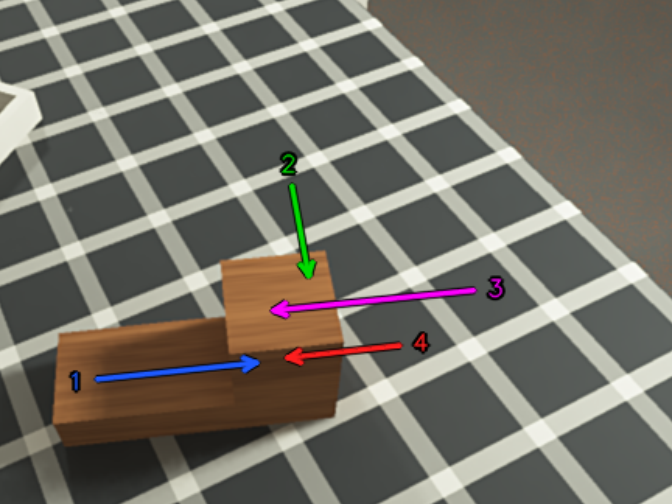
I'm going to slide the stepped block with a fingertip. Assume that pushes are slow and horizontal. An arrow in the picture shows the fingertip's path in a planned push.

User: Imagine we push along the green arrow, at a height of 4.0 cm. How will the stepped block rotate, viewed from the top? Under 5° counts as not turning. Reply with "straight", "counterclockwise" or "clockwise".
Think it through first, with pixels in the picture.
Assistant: The push goes from (291, 185) to (308, 275).
In the picture, it goes mostly down.
The center of mass is at (228, 356). Projected to the push's height, it's at (223, 315).
The push's line passes right of the center of mass.
Pushing down, right of the center of mass, turns it clockwise.
Answer: clockwise
